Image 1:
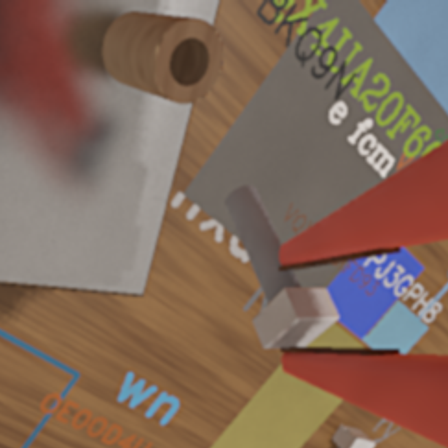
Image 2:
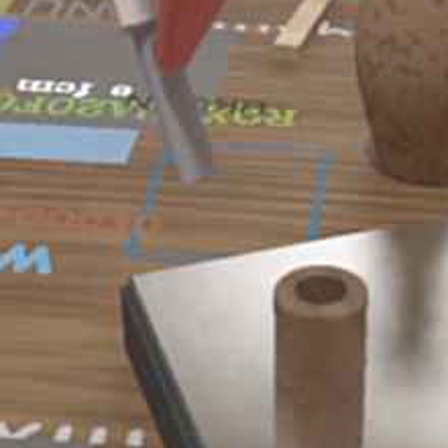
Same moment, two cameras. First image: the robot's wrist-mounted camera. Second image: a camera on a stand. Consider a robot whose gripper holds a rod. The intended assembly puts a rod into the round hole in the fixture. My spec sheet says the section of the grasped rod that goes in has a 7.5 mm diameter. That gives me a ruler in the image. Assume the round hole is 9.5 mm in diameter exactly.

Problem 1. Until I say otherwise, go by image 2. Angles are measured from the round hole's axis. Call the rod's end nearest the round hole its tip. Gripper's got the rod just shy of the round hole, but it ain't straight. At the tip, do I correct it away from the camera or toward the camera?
Away

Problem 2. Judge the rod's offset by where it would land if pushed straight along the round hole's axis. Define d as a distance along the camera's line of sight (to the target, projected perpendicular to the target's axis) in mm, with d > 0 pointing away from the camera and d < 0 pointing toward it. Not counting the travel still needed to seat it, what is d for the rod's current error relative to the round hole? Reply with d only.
18.4

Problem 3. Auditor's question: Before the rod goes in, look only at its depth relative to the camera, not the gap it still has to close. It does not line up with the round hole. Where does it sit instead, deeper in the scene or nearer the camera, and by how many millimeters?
Deeper in the scene, 18.4 mm

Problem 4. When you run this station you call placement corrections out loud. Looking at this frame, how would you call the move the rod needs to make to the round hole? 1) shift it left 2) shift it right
2

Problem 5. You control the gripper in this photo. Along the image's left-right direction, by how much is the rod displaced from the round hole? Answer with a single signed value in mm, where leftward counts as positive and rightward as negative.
+21.7 mm

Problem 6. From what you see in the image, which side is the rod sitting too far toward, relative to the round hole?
The left

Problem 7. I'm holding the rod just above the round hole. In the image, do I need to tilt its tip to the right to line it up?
No

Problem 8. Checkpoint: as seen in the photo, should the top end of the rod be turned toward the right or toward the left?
right
